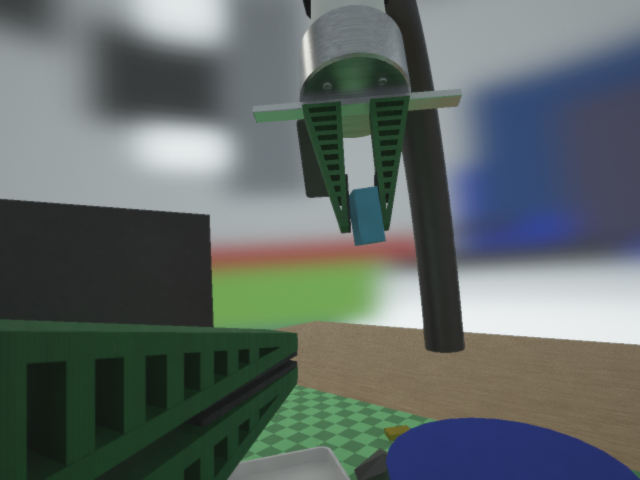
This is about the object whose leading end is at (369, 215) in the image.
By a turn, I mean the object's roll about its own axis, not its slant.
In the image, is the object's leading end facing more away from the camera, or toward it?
Toward

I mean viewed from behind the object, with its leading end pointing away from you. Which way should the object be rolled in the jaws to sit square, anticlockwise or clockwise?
Anticlockwise
